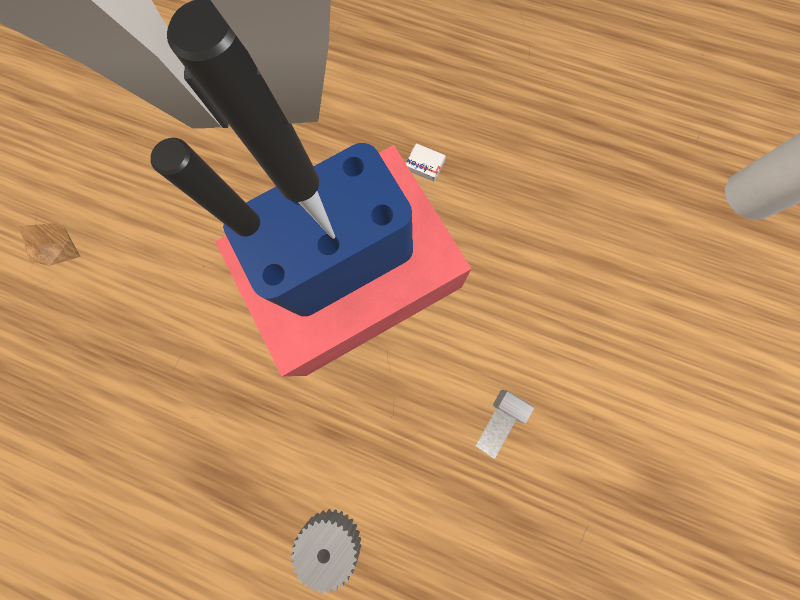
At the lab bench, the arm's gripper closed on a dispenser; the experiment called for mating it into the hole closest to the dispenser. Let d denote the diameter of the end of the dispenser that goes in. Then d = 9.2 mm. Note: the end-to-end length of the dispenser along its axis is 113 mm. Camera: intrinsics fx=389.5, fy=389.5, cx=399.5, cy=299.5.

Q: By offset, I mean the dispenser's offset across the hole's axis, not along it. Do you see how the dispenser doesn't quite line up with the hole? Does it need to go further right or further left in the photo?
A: It needs to go further left.
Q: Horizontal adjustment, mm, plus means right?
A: -3 mm
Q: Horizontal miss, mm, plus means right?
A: 3 mm
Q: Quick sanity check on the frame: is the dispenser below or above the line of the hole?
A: Above
